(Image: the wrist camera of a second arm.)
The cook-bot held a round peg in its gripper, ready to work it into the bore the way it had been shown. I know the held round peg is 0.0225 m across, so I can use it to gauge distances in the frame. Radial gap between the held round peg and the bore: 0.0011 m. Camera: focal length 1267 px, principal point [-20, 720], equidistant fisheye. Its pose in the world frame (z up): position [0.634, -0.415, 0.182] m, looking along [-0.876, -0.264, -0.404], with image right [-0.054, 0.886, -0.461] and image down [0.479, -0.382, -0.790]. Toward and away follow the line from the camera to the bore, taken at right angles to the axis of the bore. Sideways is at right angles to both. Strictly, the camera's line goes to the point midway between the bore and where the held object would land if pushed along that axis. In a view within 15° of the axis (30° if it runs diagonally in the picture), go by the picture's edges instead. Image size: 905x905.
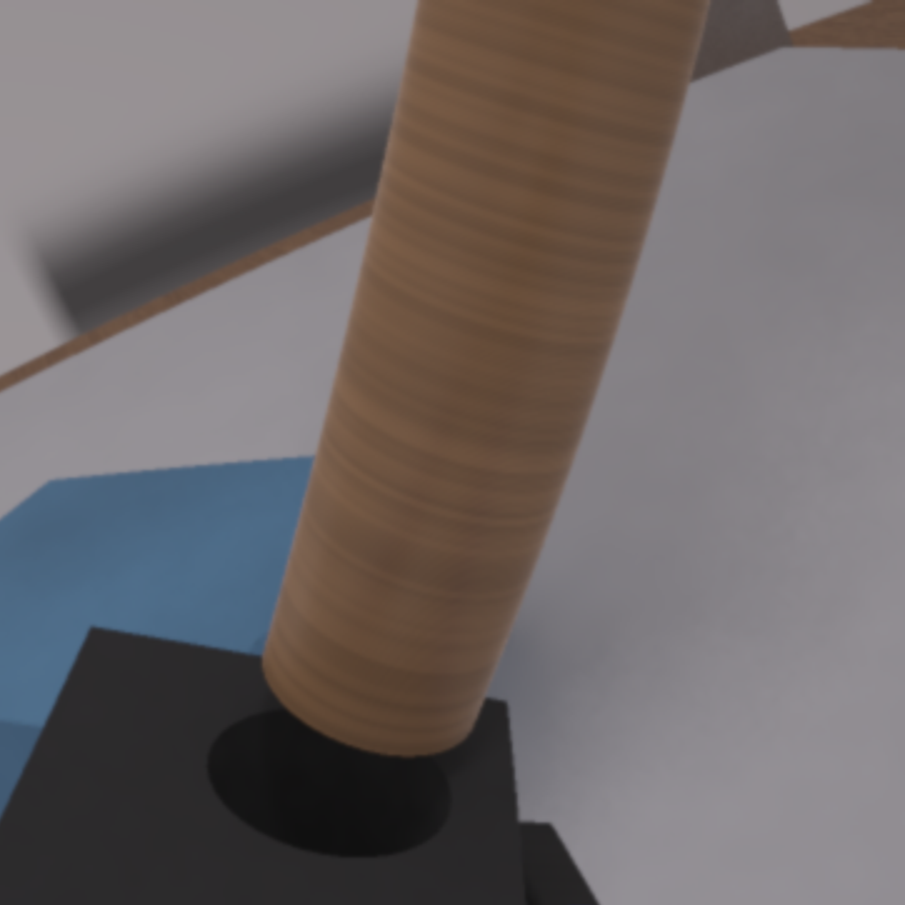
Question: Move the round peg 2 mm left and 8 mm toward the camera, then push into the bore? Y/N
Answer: No. Tilt the round peg's tail end 6 degrees left and 4 degrees away from the camera, pivoting on its tip. Then make that move, and slide it straight in.
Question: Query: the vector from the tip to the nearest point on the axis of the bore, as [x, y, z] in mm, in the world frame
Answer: [6.7, -3.9, 1.5]
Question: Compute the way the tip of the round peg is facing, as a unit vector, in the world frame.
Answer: [-0.18, -0.54, -0.82]
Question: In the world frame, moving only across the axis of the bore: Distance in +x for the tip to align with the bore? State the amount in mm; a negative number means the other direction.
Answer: +7
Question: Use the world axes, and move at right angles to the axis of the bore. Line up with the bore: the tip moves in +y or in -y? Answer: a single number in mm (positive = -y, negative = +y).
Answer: +4
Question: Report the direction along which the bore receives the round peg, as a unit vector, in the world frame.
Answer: [-0.09, -0.48, -0.87]
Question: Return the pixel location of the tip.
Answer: [370, 681]
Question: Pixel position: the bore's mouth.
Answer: [330, 777]
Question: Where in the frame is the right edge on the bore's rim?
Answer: [451, 804]
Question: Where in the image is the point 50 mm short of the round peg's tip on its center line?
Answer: [515, 198]
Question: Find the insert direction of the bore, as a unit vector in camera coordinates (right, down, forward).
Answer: [-0.02, 0.83, 0.56]
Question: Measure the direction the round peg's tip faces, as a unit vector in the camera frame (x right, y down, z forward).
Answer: [-0.09, 0.77, 0.63]
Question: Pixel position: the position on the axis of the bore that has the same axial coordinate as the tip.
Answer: [343, 717]
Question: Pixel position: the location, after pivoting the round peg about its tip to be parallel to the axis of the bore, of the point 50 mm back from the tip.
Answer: [457, 178]
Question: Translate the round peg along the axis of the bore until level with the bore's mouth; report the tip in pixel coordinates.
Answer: [358, 740]
